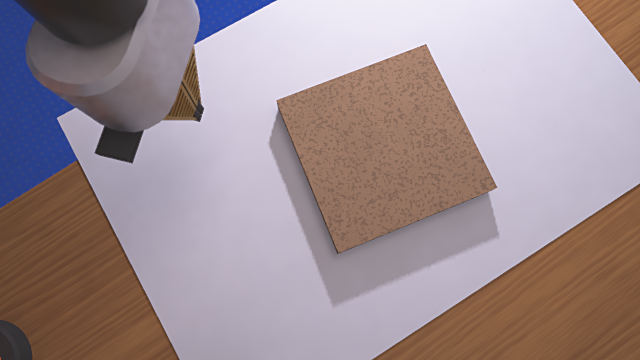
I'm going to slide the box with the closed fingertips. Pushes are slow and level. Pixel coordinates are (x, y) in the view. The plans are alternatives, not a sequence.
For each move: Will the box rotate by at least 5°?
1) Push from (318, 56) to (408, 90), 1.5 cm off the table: Yes.
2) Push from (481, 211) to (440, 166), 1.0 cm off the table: Yes.
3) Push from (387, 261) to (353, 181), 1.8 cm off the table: Yes.
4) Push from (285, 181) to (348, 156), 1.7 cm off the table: No.
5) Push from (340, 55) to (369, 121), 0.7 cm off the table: No.
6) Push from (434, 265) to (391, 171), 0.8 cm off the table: No.
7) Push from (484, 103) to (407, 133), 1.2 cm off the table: No.
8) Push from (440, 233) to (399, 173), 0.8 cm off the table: No.
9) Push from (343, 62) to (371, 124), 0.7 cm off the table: No.
